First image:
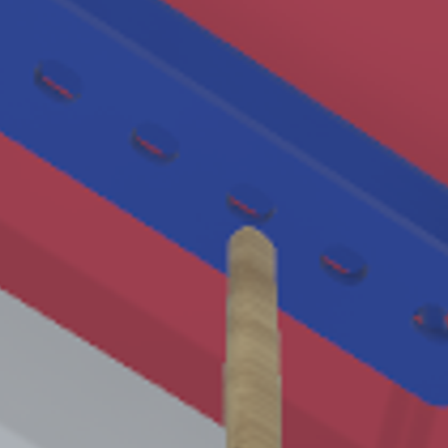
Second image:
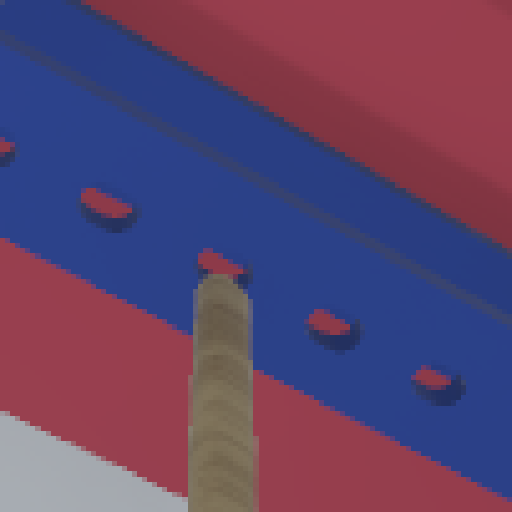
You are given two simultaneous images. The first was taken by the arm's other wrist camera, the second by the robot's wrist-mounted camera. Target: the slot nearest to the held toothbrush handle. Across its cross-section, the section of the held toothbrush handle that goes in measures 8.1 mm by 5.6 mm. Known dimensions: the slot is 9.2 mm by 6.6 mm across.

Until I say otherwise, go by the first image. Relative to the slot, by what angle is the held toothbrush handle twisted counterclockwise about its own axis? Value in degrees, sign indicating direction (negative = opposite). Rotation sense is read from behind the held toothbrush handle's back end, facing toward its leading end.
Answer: -3
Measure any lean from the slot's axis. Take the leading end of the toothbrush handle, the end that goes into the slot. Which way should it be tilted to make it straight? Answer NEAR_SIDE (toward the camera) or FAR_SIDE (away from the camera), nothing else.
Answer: FAR_SIDE
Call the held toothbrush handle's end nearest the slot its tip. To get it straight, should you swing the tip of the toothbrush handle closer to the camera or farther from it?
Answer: farther
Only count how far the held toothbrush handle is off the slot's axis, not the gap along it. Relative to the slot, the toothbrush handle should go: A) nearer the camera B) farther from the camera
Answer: A
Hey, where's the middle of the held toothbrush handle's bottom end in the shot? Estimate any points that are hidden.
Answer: (251, 237)
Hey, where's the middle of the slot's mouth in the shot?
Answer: (250, 205)
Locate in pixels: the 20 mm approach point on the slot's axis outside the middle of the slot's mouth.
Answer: (239, 250)
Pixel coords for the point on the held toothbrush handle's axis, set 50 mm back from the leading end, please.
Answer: (253, 407)
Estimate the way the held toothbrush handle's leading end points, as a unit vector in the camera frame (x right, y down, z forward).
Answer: [0.00, -0.34, 0.94]
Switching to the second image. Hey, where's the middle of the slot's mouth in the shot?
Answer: (224, 270)
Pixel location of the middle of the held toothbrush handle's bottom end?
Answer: (222, 286)
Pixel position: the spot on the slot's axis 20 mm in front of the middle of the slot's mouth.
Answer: (237, 339)
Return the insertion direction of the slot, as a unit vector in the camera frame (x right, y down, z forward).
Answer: [-0.09, -0.39, 0.92]
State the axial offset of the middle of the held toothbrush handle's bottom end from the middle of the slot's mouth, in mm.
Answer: 9.2 mm
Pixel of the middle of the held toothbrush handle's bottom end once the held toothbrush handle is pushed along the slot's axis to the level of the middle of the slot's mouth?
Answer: (217, 256)
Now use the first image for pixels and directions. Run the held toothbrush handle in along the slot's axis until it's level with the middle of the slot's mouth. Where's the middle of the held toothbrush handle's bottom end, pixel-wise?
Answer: (256, 217)
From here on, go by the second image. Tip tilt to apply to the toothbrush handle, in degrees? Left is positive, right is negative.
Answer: +4°
